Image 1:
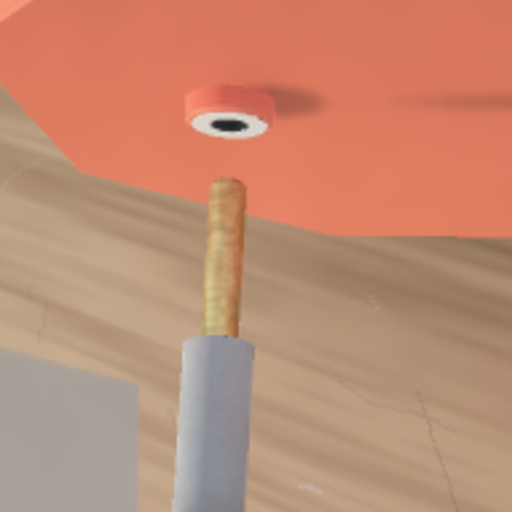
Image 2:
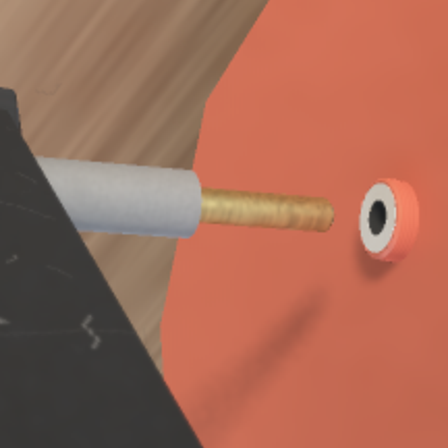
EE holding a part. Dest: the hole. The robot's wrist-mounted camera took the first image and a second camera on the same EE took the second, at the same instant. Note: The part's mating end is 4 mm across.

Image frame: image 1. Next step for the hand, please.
Tilt the part's back end 6° away from the camera, pivoting on its tip. Shift the part 0.7 mm away from the camera. Then guide it straight in.
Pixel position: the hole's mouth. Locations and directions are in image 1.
(229, 125)
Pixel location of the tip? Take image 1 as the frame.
(228, 182)
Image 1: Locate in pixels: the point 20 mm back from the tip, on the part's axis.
(217, 363)
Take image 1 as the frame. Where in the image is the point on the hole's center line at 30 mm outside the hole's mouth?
(213, 402)
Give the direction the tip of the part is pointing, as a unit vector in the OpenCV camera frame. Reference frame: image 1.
[0.06, -0.99, 0.09]
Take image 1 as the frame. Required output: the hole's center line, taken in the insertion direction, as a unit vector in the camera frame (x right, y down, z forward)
[0.06, -1.00, -0.01]
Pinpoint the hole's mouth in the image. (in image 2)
(377, 217)
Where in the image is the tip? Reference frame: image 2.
(328, 215)
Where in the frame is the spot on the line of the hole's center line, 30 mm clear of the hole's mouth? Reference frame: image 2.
(142, 173)
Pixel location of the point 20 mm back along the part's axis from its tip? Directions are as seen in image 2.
(171, 202)
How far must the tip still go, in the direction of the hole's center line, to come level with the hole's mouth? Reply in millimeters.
6.4 mm
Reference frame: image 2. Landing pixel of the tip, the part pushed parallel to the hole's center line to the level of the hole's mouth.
(377, 224)
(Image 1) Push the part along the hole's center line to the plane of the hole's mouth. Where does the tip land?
(232, 123)
